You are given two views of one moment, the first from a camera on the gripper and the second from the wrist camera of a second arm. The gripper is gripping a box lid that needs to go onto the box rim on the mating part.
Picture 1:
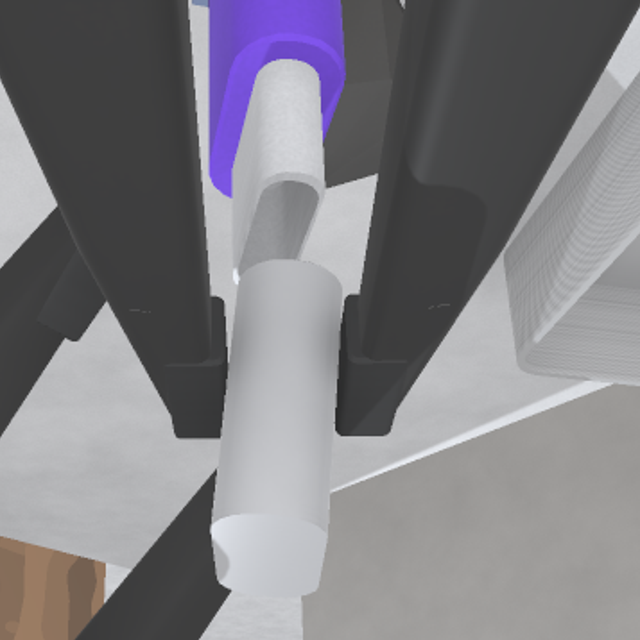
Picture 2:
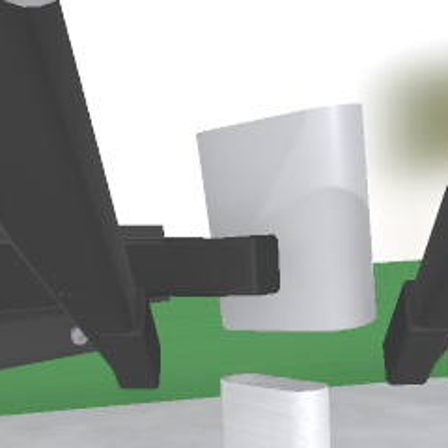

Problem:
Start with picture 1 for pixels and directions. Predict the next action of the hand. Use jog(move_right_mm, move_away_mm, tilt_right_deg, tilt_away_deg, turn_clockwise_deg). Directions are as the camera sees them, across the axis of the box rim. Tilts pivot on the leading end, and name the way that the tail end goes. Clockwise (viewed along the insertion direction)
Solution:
jog(-1.3, -5.2, 6, 1, 12)
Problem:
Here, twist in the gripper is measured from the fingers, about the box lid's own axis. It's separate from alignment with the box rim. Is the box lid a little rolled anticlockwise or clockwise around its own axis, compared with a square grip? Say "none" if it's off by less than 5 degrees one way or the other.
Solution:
none
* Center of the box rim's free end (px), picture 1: [276, 237]
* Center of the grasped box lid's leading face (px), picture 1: [288, 327]
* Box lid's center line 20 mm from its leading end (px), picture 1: [276, 461]
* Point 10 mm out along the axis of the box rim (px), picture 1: [277, 301]
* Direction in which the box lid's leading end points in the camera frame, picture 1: [0.09, -0.93, 0.37]
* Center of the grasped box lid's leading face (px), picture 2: [296, 323]
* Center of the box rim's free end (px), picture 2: [272, 381]
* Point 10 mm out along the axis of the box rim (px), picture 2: [269, 327]
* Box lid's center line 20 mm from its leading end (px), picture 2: [284, 206]
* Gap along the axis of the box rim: 10.8 mm
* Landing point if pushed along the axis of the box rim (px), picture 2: [299, 382]
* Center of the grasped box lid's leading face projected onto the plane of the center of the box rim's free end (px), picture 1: [285, 260]
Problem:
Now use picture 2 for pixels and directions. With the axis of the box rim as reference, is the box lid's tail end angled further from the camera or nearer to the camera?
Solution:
Nearer
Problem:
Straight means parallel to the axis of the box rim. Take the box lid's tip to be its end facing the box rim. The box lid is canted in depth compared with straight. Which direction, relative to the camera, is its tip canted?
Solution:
Away from the camera
